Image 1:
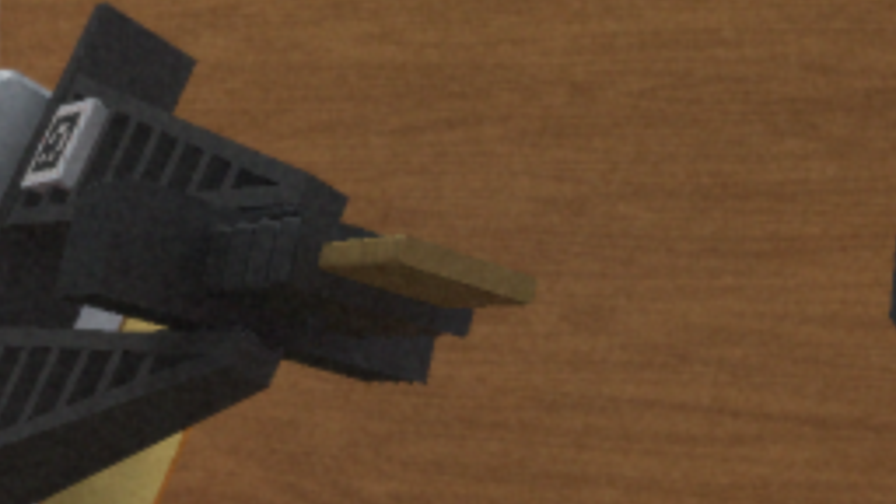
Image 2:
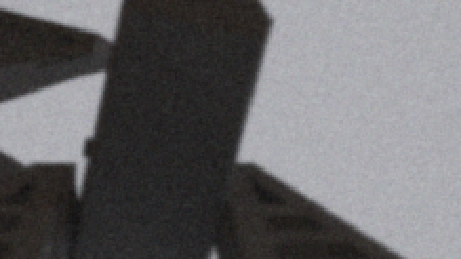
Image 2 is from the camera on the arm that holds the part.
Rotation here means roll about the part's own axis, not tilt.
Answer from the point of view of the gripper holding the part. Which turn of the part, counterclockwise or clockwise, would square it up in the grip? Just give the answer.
Counterclockwise
